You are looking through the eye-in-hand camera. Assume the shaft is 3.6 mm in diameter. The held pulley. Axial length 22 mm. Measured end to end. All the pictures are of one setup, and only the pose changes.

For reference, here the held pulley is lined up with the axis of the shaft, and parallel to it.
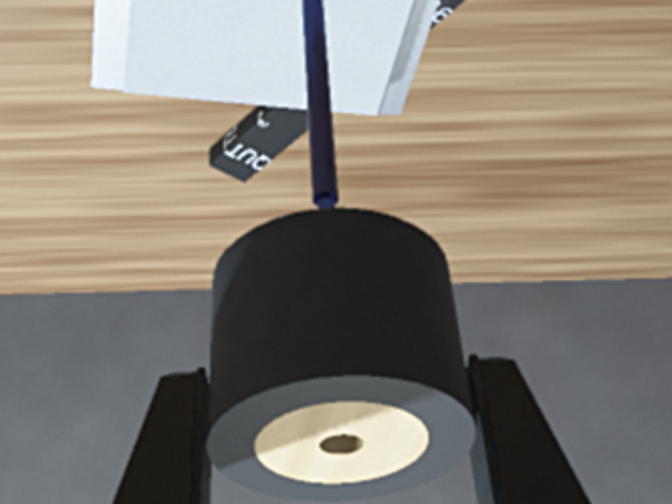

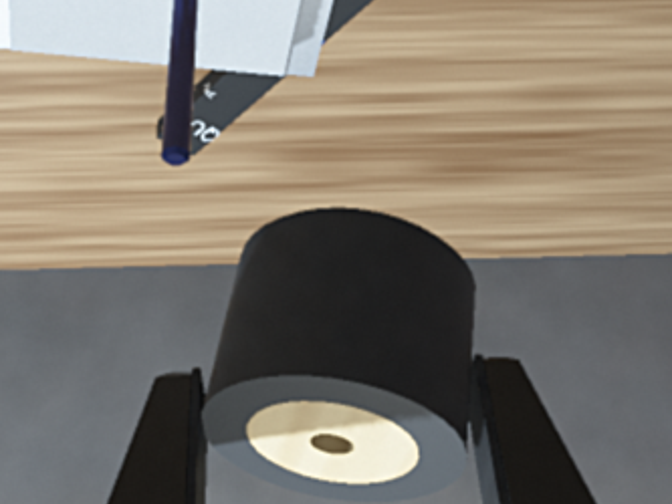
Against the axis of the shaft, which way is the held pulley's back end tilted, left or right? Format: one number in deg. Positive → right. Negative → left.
-11
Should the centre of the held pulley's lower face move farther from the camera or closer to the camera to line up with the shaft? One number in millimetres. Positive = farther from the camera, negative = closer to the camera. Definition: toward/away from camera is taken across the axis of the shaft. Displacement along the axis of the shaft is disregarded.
-12.4
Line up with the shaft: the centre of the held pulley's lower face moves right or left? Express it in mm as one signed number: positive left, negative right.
+21.9
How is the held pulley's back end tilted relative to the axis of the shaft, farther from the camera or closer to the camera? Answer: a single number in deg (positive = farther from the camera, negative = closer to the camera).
0
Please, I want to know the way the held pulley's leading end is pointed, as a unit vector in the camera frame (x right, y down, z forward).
[0.15, -0.71, 0.69]
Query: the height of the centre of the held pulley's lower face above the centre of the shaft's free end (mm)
8.8 mm

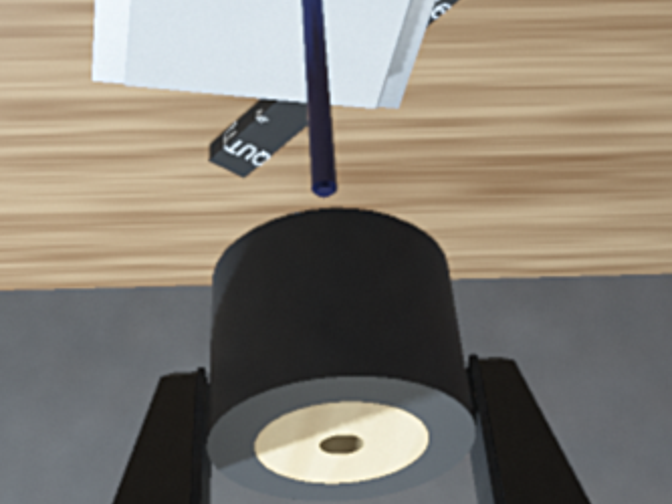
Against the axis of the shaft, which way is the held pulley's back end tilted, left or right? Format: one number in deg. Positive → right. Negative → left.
0
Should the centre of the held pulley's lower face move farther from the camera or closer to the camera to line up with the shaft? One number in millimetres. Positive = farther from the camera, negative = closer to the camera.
+0.1
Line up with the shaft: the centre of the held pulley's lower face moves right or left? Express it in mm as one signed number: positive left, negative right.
0.0
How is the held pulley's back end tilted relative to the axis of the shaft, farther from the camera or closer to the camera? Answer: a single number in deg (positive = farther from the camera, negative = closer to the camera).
0
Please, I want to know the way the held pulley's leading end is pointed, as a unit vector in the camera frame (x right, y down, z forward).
[-0.05, -0.70, 0.71]
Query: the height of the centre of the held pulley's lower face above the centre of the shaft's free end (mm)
13.4 mm

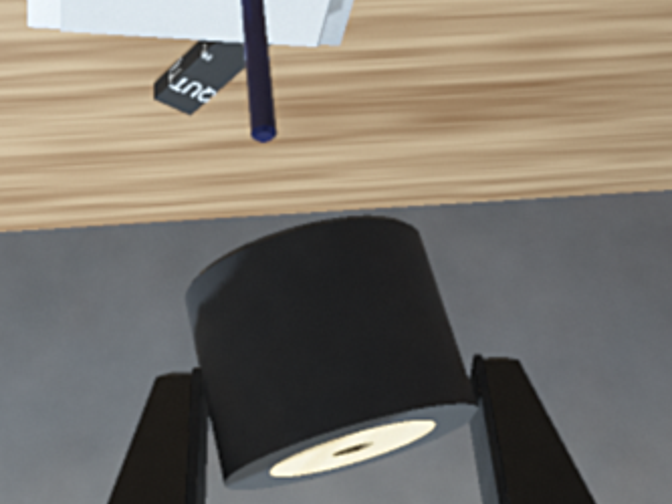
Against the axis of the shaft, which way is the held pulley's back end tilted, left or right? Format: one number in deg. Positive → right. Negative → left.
+9
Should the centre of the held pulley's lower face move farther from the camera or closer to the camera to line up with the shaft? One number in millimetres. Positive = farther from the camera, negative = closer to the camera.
-0.3
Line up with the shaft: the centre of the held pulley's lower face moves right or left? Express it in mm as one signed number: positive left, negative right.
+3.3
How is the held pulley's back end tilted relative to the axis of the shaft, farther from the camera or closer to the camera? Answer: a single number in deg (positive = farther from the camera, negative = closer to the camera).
+12
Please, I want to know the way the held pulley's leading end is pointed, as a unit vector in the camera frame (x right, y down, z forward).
[-0.26, -0.84, 0.47]
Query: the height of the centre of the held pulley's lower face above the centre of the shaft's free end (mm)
19.9 mm

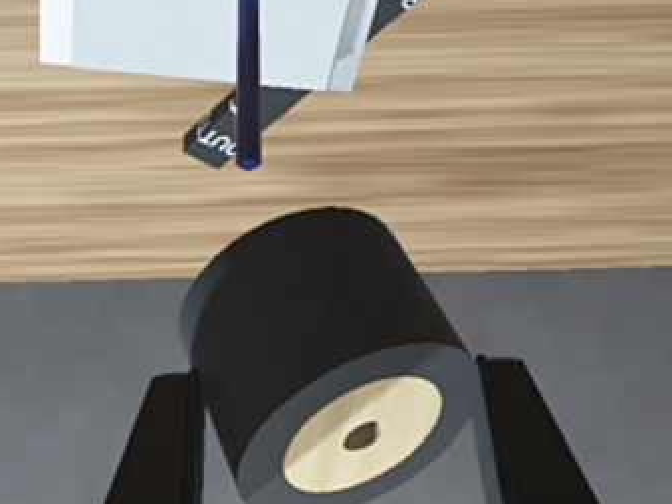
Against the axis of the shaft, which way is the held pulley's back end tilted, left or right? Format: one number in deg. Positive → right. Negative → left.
+20
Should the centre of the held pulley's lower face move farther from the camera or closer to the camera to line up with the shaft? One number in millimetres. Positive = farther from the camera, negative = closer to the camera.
-4.5
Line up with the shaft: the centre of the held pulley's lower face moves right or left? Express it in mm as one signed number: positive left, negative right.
+5.0
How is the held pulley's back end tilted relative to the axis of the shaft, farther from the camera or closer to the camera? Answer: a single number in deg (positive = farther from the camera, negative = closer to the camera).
-6
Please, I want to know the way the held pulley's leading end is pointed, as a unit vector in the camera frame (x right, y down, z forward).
[-0.39, -0.58, 0.72]
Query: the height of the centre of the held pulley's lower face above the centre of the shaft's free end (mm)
16.6 mm

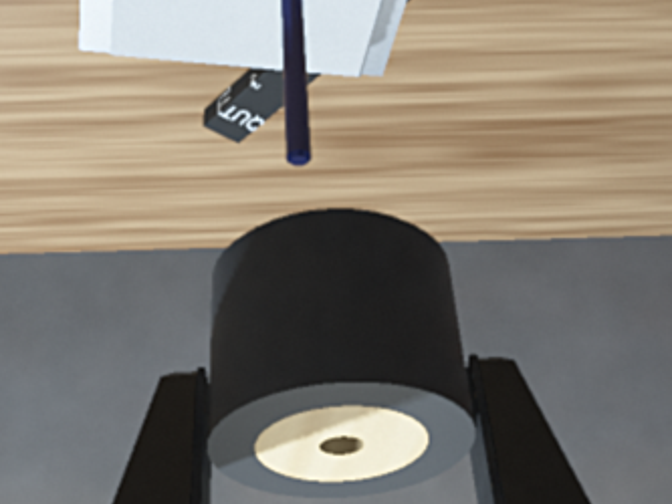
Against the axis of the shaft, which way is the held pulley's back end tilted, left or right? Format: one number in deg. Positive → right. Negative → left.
0
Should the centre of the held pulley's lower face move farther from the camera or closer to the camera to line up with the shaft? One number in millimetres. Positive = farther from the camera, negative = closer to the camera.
+1.0
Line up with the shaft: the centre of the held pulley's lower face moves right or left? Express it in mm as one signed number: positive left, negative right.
+3.3
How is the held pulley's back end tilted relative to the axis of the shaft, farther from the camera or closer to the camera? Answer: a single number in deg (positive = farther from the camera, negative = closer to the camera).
0
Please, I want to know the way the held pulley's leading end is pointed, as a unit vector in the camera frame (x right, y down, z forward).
[-0.05, -0.73, 0.69]
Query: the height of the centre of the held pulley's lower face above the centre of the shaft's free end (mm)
18.8 mm

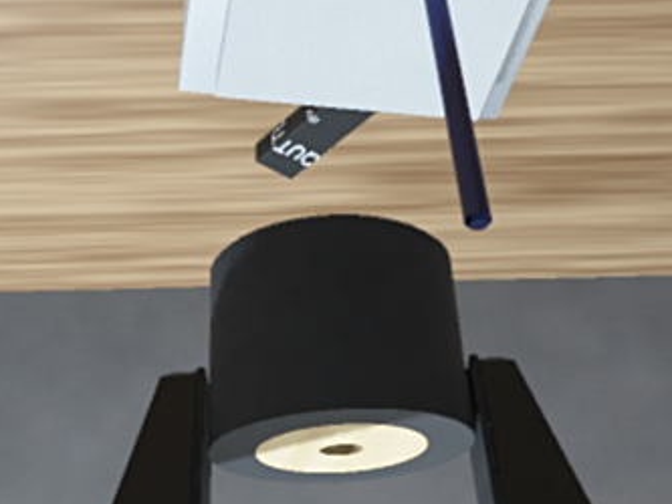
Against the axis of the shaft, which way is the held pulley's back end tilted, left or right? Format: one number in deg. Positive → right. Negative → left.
-1
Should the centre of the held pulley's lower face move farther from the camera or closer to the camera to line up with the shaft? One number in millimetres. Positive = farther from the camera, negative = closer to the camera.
0.0
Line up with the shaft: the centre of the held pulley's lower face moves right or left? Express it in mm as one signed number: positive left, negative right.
-18.6
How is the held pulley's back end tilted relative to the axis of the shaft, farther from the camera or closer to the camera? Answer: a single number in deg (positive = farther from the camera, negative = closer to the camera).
+10
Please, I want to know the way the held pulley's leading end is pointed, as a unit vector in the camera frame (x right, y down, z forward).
[-0.05, -0.82, 0.57]
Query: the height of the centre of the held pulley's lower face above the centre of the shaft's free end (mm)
3.4 mm

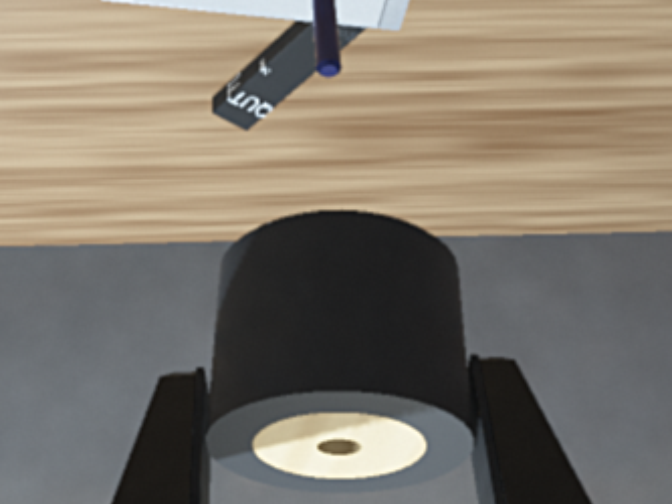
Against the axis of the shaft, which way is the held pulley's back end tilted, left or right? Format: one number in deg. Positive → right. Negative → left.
-4
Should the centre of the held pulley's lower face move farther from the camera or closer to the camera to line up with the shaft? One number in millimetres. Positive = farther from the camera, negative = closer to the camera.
-5.8
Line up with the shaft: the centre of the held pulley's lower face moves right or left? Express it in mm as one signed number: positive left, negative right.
-0.7
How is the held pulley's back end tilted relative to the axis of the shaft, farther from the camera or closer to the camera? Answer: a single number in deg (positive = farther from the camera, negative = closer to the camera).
+4
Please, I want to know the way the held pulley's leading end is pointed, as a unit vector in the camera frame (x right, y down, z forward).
[0.01, -0.76, 0.65]
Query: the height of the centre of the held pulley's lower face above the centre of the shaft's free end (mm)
29.0 mm
